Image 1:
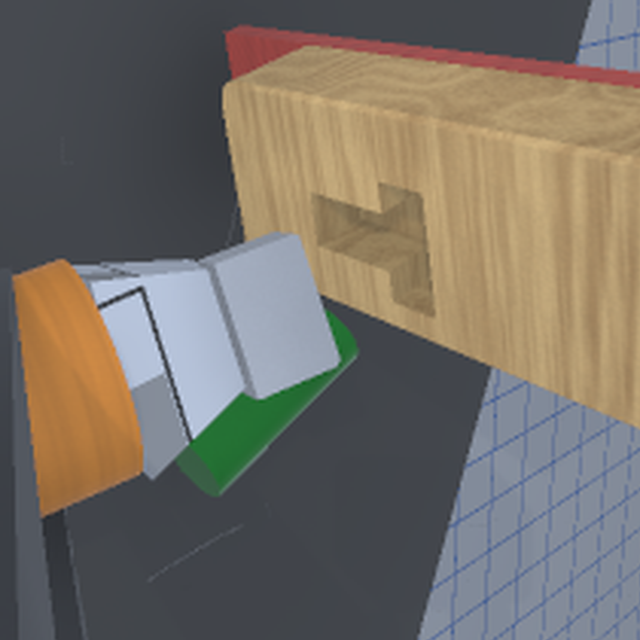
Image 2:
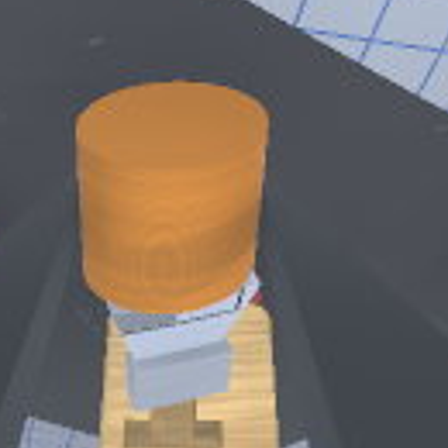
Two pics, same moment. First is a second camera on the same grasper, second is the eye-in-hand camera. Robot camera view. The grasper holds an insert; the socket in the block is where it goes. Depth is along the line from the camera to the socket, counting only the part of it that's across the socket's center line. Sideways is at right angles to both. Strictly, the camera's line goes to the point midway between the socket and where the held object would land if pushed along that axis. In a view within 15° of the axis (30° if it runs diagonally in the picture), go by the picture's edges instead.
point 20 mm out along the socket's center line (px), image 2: (174, 377)
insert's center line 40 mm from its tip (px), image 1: (77, 372)

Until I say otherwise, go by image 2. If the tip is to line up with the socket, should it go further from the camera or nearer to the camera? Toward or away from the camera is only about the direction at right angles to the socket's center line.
nearer

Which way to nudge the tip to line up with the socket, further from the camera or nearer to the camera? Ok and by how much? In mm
nearer, 2 mm
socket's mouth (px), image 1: (367, 237)

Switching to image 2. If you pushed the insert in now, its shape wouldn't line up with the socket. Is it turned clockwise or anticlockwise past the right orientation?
It's turned anticlockwise past it.
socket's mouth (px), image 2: (173, 408)

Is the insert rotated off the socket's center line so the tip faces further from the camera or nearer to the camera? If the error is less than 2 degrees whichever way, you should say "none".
nearer

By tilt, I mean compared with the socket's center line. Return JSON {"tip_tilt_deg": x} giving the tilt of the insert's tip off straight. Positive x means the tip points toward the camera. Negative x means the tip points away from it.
{"tip_tilt_deg": 13}
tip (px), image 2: (166, 369)
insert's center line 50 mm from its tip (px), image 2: (171, 214)
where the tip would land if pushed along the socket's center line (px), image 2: (167, 400)
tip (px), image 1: (285, 289)
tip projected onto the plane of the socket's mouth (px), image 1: (359, 241)
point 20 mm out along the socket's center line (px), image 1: (292, 285)
